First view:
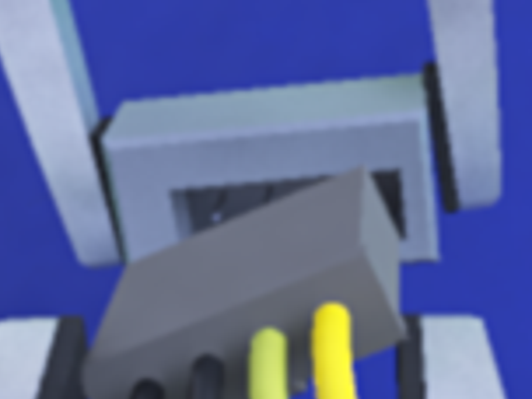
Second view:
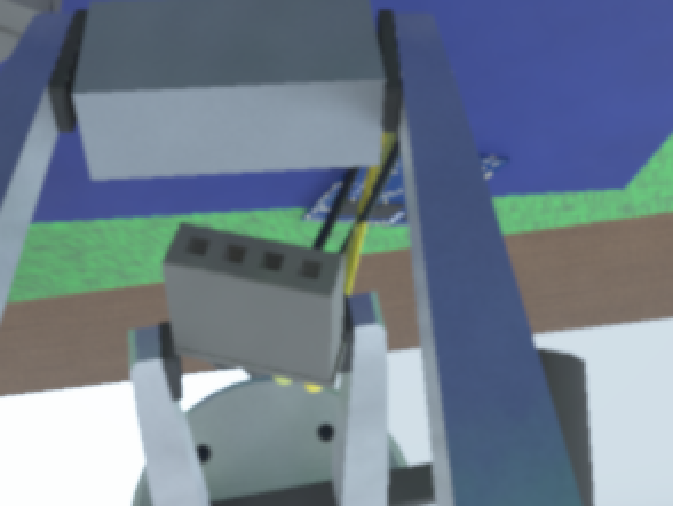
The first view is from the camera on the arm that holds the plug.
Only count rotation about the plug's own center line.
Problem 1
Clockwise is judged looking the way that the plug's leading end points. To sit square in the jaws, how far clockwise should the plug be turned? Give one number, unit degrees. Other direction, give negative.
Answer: 24

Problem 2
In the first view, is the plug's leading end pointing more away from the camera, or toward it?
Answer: Away

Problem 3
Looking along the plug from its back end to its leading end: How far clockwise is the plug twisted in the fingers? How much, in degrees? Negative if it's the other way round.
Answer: -24

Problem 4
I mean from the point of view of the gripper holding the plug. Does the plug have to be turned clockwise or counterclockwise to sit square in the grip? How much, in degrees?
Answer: Clockwise, 24 degrees

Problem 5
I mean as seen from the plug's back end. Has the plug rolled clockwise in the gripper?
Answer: No
